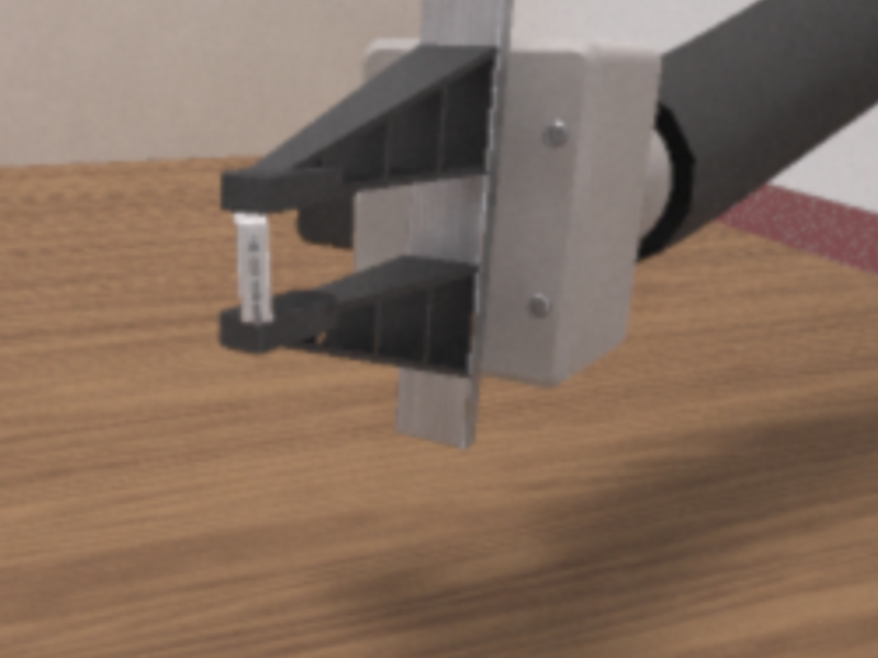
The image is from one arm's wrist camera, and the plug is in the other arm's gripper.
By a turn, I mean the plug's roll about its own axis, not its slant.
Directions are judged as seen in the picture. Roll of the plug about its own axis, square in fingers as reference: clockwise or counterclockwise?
Counterclockwise
